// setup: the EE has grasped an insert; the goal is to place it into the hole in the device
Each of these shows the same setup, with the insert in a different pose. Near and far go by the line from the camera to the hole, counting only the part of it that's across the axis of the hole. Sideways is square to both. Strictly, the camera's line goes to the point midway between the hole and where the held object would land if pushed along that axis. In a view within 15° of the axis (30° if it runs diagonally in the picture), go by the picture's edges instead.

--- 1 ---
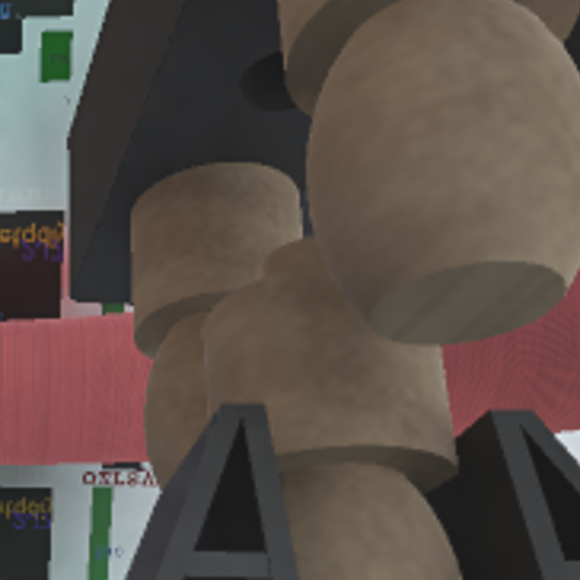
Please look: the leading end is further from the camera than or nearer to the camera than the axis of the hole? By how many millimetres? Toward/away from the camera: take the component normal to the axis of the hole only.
further, 0.4 mm
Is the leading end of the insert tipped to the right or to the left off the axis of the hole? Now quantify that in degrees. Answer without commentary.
0 deg
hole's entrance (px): [287, 80]

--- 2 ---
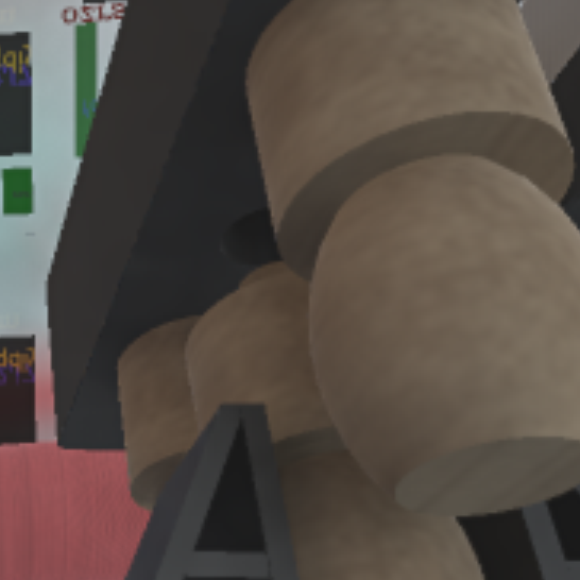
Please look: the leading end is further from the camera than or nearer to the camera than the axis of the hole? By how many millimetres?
further, 0.2 mm
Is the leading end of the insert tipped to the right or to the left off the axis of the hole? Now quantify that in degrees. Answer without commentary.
left, 2 deg
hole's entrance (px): [269, 236]

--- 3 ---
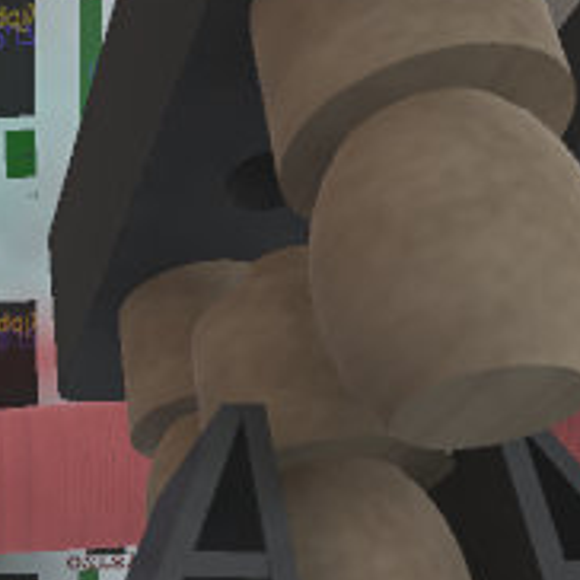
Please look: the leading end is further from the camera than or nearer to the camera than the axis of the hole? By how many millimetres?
0.0 mm
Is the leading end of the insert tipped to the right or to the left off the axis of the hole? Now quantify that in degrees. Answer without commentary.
0 deg
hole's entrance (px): [271, 180]

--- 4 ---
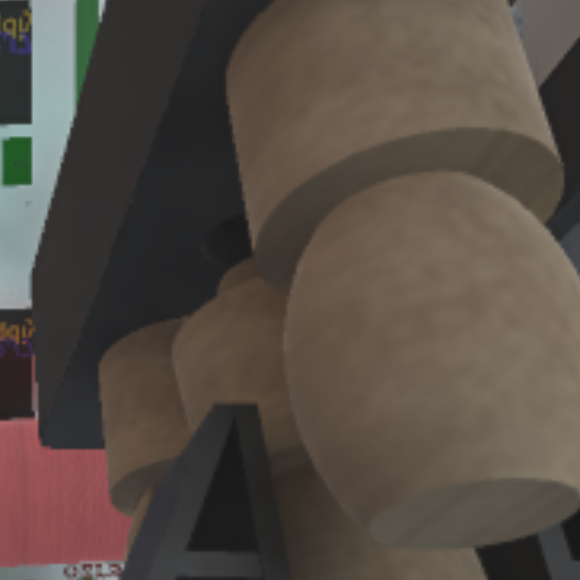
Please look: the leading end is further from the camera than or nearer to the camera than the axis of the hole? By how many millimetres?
further, 1.7 mm
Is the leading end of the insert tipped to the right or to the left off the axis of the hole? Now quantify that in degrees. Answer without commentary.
left, 6 deg
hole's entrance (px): [252, 240]

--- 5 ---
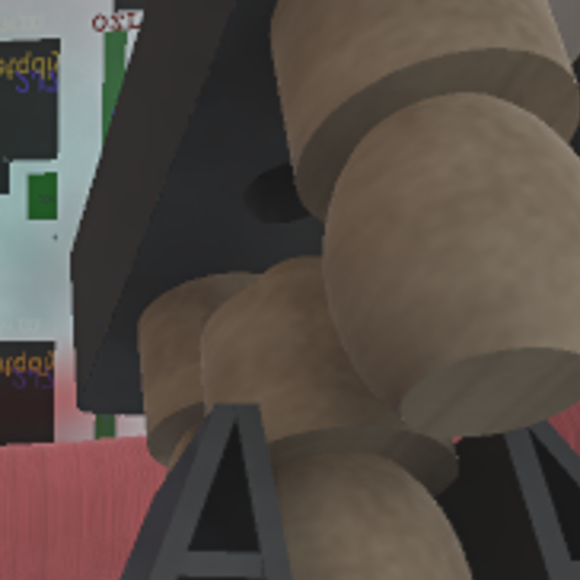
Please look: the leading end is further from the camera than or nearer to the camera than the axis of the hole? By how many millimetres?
nearer, 1.6 mm
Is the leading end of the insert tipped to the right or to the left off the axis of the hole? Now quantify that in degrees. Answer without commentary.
right, 1 deg
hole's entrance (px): [289, 193]

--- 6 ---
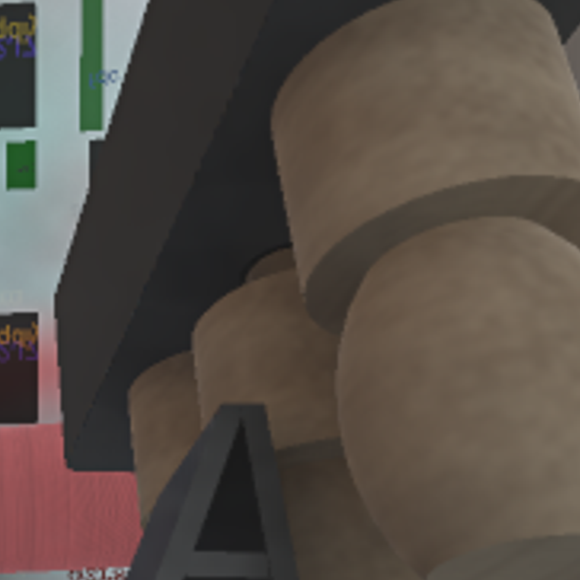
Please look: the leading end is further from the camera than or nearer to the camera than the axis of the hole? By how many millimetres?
nearer, 0.2 mm
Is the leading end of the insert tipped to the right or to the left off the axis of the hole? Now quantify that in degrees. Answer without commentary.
0 deg
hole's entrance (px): [290, 271]

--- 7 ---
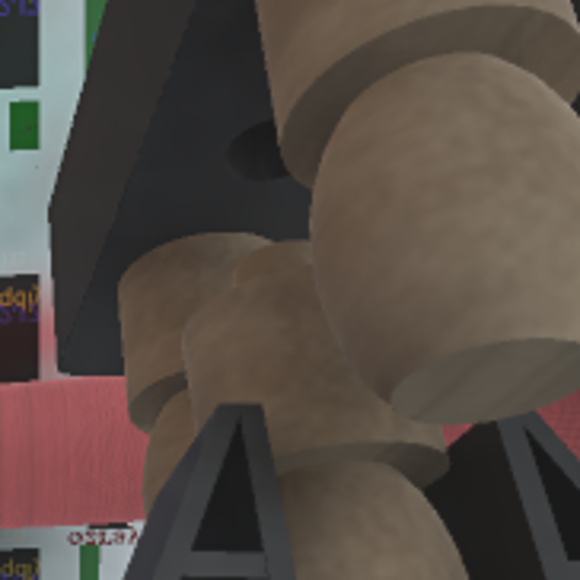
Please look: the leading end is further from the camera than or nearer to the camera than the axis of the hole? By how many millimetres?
further, 1.0 mm
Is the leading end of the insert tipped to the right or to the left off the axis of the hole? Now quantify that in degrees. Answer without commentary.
left, 2 deg
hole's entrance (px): [274, 150]

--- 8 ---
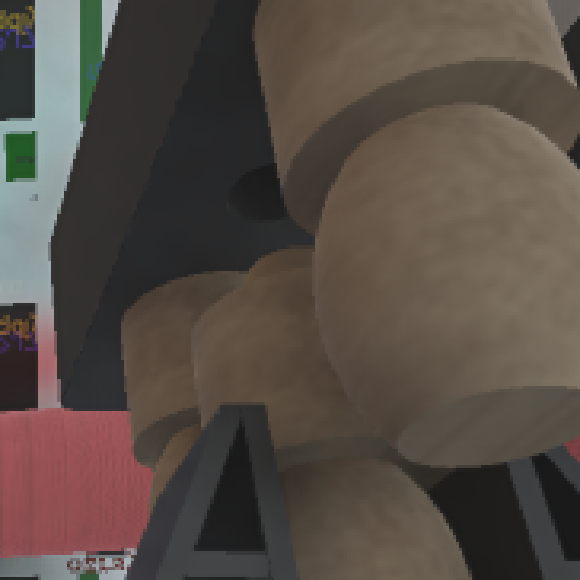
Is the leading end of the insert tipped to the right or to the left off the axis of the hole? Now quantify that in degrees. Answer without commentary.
0 deg
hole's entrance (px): [275, 192]
